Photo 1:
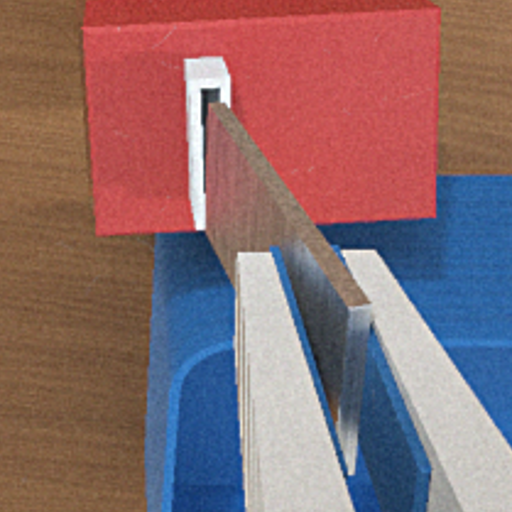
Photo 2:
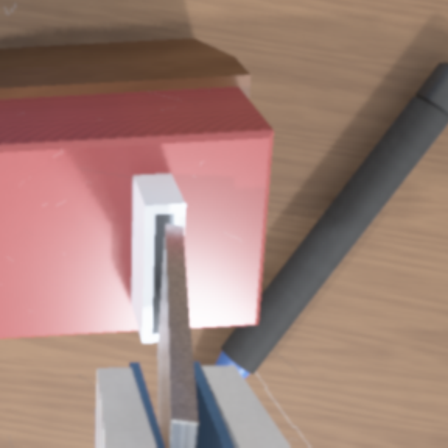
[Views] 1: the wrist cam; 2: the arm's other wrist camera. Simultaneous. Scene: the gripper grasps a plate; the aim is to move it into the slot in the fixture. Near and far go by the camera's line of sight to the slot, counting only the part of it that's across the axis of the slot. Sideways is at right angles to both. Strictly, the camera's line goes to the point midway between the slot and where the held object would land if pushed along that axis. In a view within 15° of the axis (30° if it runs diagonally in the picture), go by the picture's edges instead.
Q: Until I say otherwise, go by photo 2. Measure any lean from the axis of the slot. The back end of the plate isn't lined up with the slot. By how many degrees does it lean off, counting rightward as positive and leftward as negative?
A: -9°
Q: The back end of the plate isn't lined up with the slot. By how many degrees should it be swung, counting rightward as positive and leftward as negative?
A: +9°
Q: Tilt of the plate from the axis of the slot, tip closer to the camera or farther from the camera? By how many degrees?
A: 10° farther
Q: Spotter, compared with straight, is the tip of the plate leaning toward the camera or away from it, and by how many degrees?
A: Away from the camera, 10°
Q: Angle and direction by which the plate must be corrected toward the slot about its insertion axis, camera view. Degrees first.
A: 2° counterclockwise
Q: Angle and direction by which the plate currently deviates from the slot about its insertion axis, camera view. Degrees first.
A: 2° clockwise
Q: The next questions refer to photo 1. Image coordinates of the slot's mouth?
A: (212, 154)
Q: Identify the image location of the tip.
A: (213, 166)
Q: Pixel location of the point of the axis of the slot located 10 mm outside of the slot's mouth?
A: (218, 180)
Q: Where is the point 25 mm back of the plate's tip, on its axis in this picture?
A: (265, 251)
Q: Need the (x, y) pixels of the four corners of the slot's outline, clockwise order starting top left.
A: (200, 88), (220, 87), (224, 219), (204, 220)
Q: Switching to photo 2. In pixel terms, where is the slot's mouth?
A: (163, 275)
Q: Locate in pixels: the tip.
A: (169, 289)
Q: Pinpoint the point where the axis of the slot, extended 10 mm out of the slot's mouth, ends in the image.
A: (175, 309)
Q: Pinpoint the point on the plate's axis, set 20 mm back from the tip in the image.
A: (172, 353)
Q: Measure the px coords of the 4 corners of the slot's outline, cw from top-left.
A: (154, 214), (175, 213), (171, 333), (151, 334)
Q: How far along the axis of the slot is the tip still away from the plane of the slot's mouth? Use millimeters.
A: 4 mm
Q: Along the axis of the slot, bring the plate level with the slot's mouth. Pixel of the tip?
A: (164, 275)
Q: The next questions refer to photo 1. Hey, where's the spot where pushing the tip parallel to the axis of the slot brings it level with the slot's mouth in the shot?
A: (211, 155)
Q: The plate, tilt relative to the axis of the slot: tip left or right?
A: Left
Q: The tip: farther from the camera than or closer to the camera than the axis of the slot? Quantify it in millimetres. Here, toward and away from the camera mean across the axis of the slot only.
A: 0 mm
